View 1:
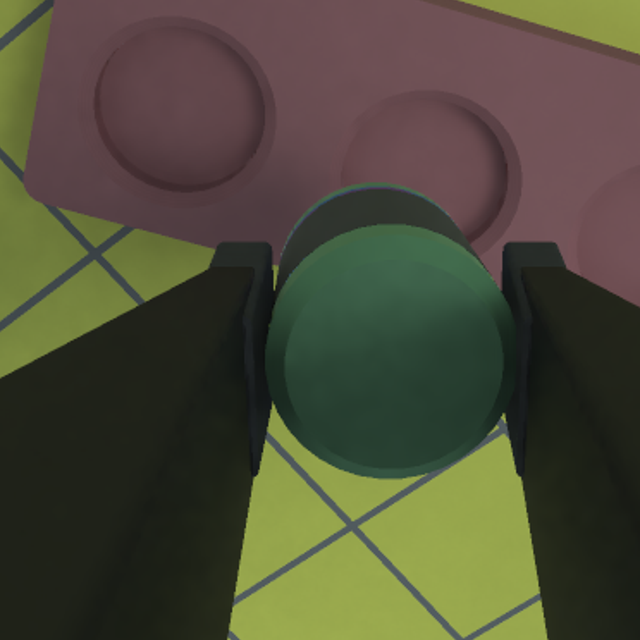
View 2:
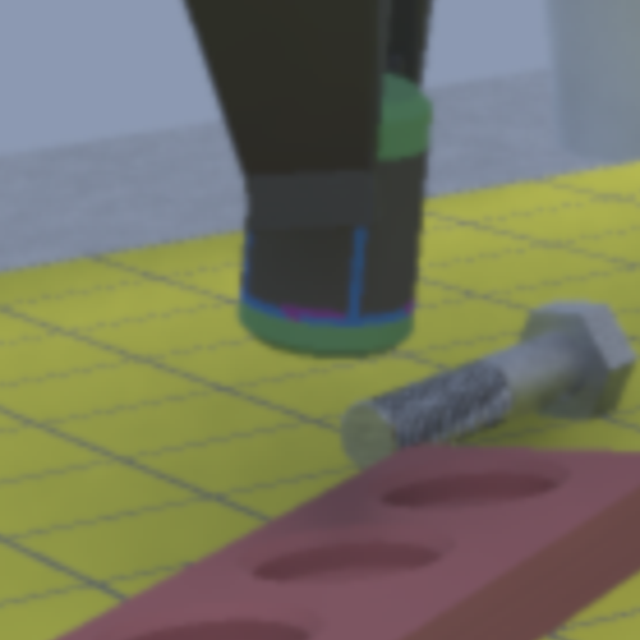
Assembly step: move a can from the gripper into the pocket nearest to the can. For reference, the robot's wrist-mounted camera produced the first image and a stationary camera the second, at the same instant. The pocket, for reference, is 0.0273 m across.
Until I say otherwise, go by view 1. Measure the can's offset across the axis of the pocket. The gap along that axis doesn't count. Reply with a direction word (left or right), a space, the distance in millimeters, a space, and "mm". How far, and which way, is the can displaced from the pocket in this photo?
left 8 mm
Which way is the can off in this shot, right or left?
It's off to the left.
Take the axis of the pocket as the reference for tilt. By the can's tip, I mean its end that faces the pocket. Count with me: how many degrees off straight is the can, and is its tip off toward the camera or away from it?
10 degrees, away from the camera.
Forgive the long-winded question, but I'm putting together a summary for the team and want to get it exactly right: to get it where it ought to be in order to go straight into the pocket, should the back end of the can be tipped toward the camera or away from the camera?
Away
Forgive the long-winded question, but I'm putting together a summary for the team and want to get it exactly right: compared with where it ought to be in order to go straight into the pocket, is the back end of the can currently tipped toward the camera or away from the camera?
Toward
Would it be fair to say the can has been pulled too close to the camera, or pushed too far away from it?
pushed
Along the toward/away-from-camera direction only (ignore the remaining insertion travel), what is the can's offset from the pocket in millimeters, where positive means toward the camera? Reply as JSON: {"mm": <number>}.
{"mm": -2}
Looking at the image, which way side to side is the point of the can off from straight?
Left
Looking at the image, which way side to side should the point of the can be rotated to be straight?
Right
